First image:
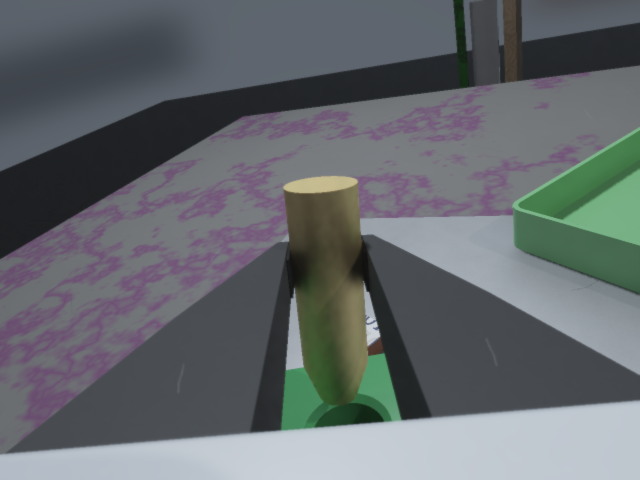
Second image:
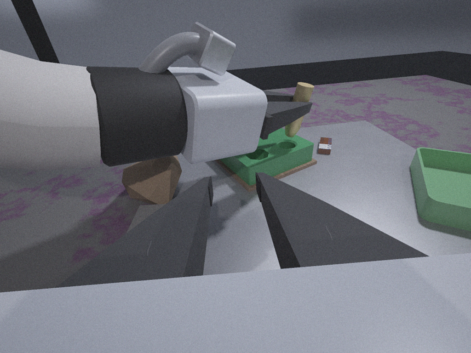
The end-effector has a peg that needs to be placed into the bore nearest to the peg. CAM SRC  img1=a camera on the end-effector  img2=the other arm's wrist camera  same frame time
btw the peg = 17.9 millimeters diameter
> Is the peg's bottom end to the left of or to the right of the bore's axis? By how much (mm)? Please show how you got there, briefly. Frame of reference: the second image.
Tip at (289, 135), bore at (286, 143)
Gap along the axis ≈ 10.4 mm
Pushed straight in, it lands at (289, 142)
Its miss has a component of 2.5 px to the right
Scale that way ≈ 0.83 px/mm
Offset = 2.5 / 0.83 = 3.0 mm
Answer: right, 3.0 mm
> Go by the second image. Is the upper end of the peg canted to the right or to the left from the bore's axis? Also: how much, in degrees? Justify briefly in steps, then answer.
Tip at (289, 135)
50 mm back along its center line: (302, 94)
If it were straight, that would be at (292, 93)
The difference has a component of 10.3 px to the right
At about 0.94 px/mm, that's 10.3 / 0.94 = 11.0 mm
Its upper end leans asin(11.0 / 50) = 13° that way, so its tip points to the left
Answer: right, 13°
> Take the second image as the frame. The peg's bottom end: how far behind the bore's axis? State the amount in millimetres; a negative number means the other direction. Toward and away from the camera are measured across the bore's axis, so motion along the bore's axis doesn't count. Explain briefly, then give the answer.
The second image: tip at (289, 135), bore at (286, 143)
The first image: tip at (338, 392), bore at (347, 429)
Let g be the gap along the axis, d the offset away from the second image's camera, and s the offset to the right in the second image
s ≈ 3.1 mm
In the second image it looks 10.7 mm out along the axis: 0.9 g + 0.44 d = 10.7
In the first image it looks 0.6 mm across the axis (right is positive): -0.59 d + 0.81 s = 0.6
Solving: g = 10.3 mm, d = 3.2 mm
Answer: 3.2
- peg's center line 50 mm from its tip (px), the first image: (323, 224)
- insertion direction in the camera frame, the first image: [0.22, 0.86, 0.47]
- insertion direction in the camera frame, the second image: [0.07, 0.83, 0.55]
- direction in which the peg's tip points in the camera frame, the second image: [-0.15, 0.81, 0.57]
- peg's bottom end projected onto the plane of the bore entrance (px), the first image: (345, 417)
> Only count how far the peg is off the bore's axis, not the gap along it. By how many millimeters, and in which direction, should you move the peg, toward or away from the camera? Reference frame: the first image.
4.3 mm toward the camera
